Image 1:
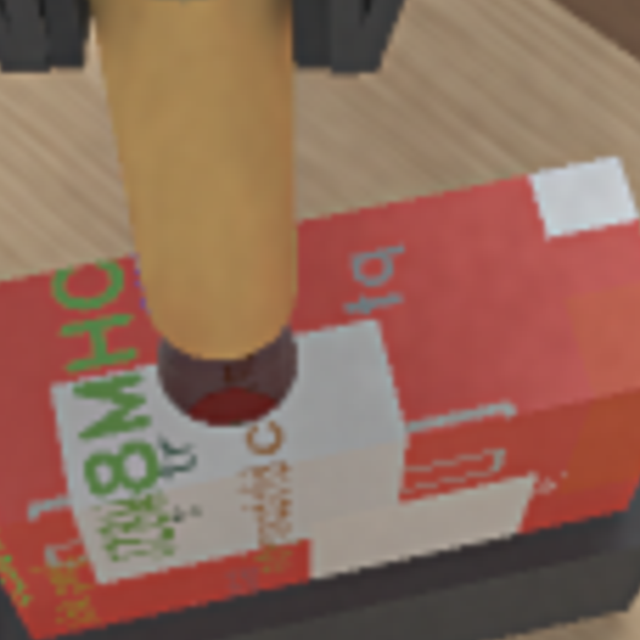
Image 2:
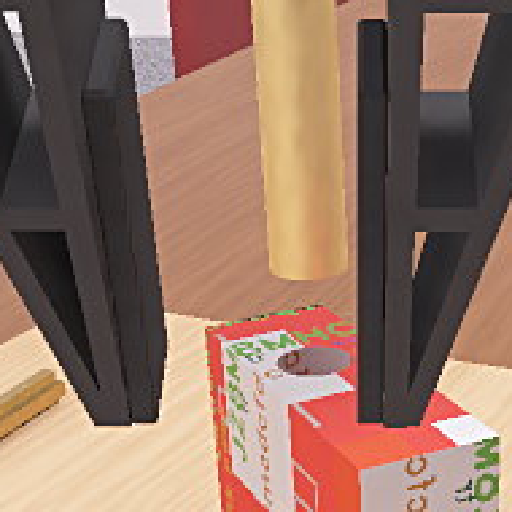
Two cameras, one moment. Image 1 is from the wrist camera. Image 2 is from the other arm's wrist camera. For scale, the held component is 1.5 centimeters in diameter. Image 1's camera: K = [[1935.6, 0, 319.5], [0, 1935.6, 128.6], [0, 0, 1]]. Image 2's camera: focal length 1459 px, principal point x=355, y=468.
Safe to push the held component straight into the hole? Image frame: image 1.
Yes. It's lined up and straight, so slide it straight in.
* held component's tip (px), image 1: x=220, y=288
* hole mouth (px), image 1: x=227, y=359
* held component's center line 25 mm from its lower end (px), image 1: x=209, y=176
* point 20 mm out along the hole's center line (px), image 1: x=220, y=286
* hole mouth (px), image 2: x=314, y=361
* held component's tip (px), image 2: x=309, y=267
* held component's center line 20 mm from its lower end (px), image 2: x=303, y=164
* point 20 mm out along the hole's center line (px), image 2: x=309, y=264
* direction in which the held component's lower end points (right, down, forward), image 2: [0.04, 0.89, 0.45]
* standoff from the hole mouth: 19.6 mm
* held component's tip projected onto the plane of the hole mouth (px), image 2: x=314, y=361
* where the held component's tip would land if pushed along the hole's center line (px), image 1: x=227, y=359

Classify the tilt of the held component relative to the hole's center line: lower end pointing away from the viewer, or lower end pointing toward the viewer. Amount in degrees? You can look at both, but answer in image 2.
0 degrees
